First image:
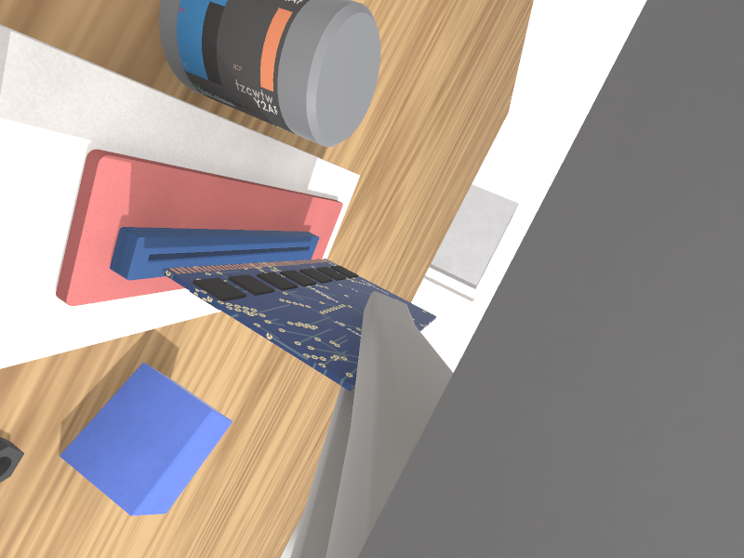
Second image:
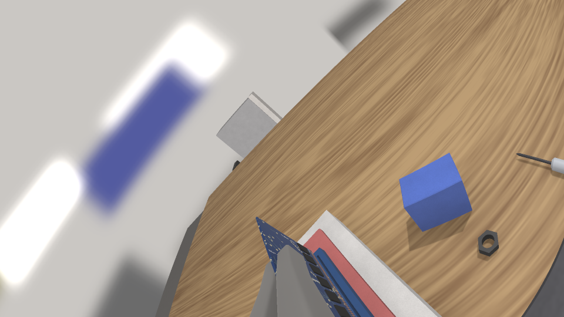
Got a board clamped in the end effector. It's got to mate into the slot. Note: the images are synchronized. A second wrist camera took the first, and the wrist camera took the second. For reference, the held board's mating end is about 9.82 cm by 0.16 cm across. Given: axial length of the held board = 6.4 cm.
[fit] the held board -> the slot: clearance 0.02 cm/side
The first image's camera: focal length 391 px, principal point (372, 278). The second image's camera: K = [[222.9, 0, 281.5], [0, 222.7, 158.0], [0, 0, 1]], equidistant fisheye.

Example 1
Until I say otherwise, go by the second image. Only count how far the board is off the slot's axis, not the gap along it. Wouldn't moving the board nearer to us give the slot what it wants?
No
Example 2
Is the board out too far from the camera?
No
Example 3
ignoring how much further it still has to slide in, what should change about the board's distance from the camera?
make it farther
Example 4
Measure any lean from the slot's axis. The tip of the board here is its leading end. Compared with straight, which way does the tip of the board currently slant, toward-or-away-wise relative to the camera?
Away from the camera
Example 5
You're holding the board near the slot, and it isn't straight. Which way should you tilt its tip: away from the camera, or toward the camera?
toward
